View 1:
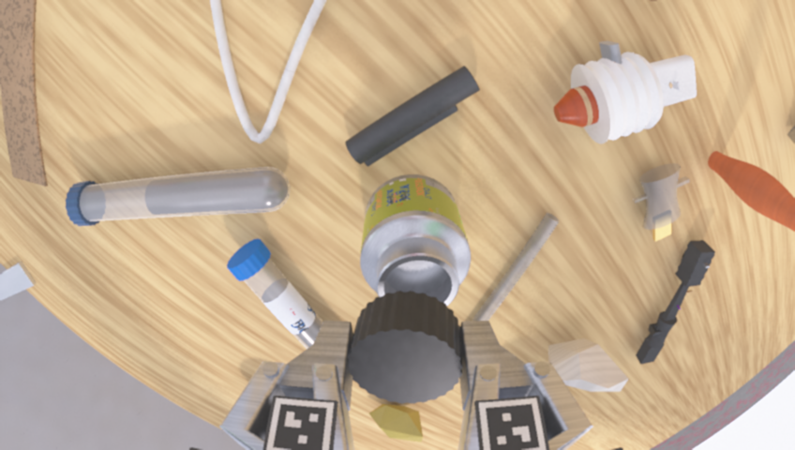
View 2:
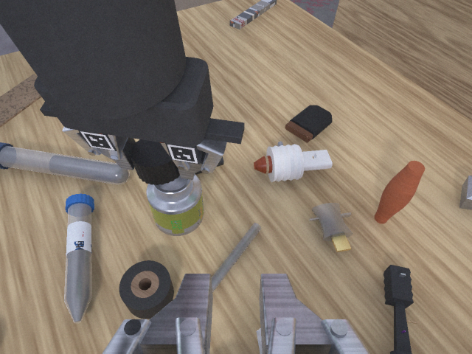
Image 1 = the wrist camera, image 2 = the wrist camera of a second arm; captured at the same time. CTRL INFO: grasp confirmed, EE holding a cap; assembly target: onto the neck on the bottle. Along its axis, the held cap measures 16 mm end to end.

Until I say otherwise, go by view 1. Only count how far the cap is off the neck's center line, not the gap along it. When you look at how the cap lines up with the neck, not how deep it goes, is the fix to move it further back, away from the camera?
No
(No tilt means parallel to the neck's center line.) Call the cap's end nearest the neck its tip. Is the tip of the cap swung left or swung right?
It's swung right.
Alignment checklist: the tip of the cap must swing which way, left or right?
left
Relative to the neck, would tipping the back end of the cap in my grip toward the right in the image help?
Yes
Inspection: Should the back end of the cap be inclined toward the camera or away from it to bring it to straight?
The back end should be inclined 4° away from the camera.
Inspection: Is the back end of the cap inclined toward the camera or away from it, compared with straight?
The back end is inclined 4° toward the camera.
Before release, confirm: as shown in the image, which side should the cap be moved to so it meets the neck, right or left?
Right
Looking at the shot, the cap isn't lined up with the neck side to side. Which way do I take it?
Right
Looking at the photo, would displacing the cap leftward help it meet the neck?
No
